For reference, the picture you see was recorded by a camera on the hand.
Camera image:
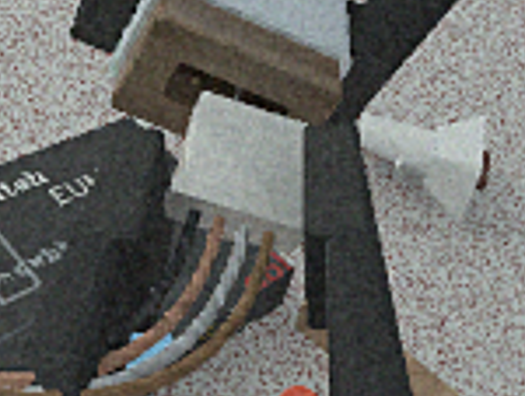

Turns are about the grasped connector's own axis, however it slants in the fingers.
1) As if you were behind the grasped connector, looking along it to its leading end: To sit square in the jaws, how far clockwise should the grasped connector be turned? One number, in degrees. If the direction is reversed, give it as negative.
-22

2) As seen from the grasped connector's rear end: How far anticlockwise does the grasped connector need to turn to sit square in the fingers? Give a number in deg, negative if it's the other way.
+22
